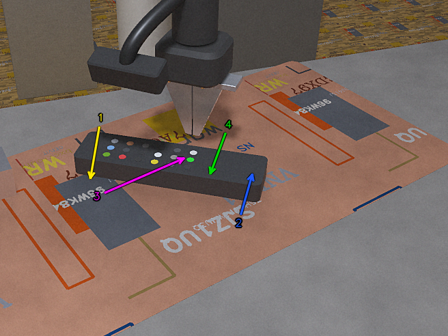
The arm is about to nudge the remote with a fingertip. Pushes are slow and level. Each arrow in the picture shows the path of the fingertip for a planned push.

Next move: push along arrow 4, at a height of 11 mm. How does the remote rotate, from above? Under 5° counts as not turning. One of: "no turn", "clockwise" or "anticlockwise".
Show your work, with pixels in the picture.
The push goes from [225, 133] to [210, 173].
In the picture, it goes mostly down.
The center of mass is at [170, 164].
The push's line passes right of the center of mass.
Pushing down, right of the center of mass, turns it clockwise.
Answer: clockwise
